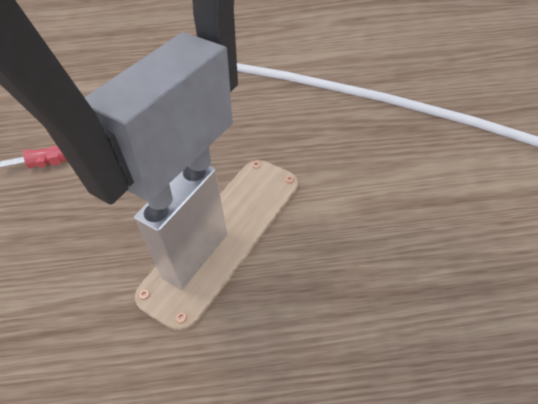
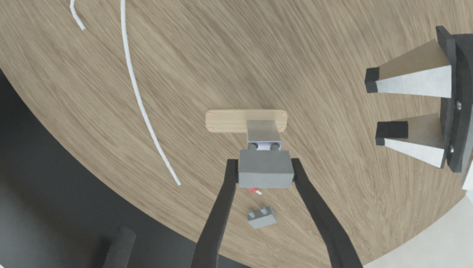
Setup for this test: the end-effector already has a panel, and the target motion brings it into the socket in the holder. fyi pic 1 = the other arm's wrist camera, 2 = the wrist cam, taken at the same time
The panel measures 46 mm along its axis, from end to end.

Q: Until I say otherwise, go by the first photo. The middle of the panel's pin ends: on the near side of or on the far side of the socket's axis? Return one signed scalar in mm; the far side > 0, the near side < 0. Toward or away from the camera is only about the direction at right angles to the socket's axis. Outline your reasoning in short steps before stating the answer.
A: The first photo: leading end at [181, 181], socket at [176, 191]
The second photo: leading end at [262, 147], socket at [264, 146]
Let g be the gap along the axis, d the offset away from the first photo's camera, and s the offset to the right in the first photo
s ≈ 2.7 mm
In the first photo it looks 2.8 mm out along the axis: 0.67 g + 0.74 d - 0.01 s = 2.8
In the second photo it looks -2.0 mm across the axis (right is positive): -0.79 d - 0.61 s = -2.0
Solving: g = 3.7 mm, d = 0.4 mm
=> 0.4
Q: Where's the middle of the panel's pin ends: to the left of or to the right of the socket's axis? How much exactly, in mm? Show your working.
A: Leading end at [181, 181], socket at [176, 191]
Gap along the axis ≈ 3.7 mm
Pushed straight in, it lands at [182, 188]
Its miss has a component of 7.3 px right
Scale that way ≈ 2.74 px/mm
Offset = 7.3 / 2.74 = 2.7 mm
=> 2.7 mm right
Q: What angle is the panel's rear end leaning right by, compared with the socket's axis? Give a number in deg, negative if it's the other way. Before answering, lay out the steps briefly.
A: Leading end at [181, 181]
30 mm back along its center line: [166, 116]
If it were straight, that would be at [163, 118]
The difference has a component of 4.3 px right
At about 3.23 px/mm, that's 4.3 / 3.23 = 1.3 mm
Its rear end leans asin(1.3 / 30) = 2° that way, so its leading end points left
=> 2
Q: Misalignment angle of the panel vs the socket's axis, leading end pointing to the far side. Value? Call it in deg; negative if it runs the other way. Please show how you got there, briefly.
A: Leading end at [181, 181]
30 mm back along its center line: [166, 116]
If it were straight, that would be at [163, 118]
The difference has a component of 2.0 px to the far side
At about 2.06 px/mm, that's 2.0 / 2.06 = 1.0 mm
Its rear end leans asin(1.0 / 30) = 2° that way, so its leading end points to the near side
=> -2
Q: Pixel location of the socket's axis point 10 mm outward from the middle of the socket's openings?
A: [170, 173]
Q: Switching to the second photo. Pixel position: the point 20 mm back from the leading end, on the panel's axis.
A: [264, 160]
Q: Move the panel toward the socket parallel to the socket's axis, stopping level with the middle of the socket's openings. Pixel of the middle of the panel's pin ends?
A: [262, 145]
